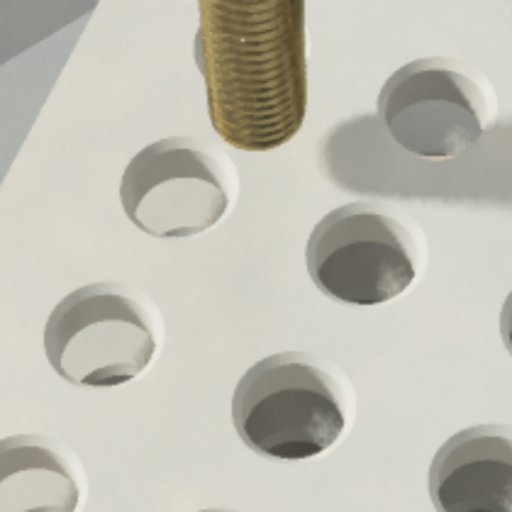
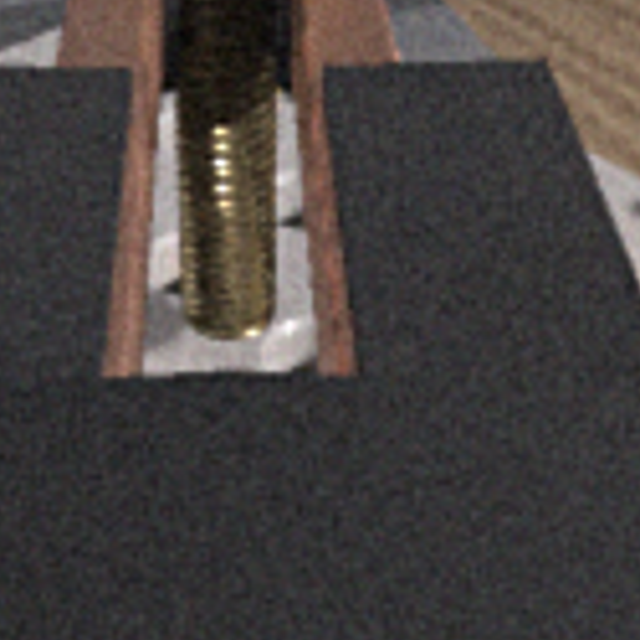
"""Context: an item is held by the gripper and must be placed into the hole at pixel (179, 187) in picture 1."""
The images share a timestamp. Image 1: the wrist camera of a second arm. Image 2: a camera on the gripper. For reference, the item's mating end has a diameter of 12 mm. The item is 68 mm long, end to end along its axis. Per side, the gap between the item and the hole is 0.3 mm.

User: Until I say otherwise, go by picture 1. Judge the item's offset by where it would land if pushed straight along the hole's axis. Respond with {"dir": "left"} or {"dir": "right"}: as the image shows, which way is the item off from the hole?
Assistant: {"dir": "right"}
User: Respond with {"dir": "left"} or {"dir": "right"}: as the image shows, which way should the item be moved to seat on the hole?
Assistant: {"dir": "left"}
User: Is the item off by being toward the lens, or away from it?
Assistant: Away from the lens, 4 mm.
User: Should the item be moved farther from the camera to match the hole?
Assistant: No
